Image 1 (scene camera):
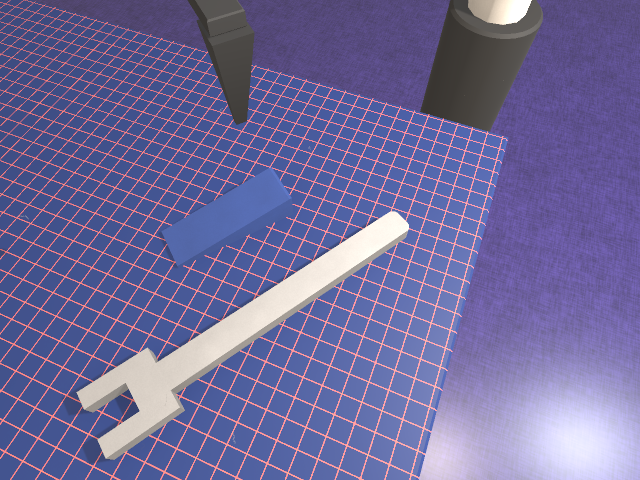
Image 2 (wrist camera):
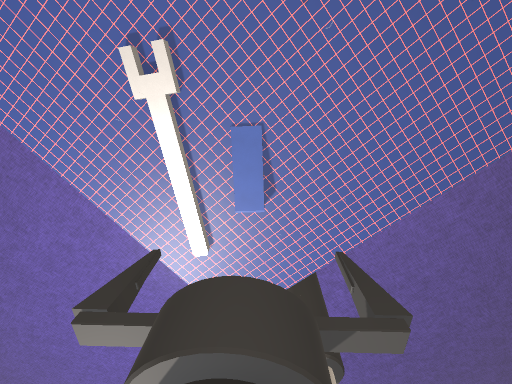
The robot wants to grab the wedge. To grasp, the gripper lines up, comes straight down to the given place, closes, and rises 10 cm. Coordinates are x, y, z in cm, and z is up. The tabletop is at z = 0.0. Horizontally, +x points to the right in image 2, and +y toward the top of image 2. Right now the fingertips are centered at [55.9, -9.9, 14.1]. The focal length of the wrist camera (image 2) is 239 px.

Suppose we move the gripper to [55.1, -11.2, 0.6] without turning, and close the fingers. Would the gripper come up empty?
No.

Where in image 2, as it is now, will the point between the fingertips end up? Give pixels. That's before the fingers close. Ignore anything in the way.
[248, 191]
